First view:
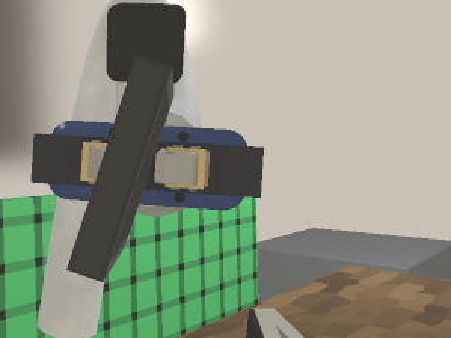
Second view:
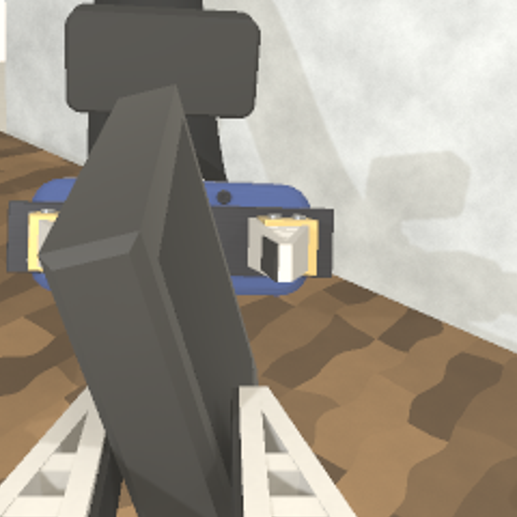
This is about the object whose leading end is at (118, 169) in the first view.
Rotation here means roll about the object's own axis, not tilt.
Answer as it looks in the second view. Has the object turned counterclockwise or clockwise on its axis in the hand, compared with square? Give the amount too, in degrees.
Counterclockwise, 14°

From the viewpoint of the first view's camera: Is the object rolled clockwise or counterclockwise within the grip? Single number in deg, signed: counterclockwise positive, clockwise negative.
-14
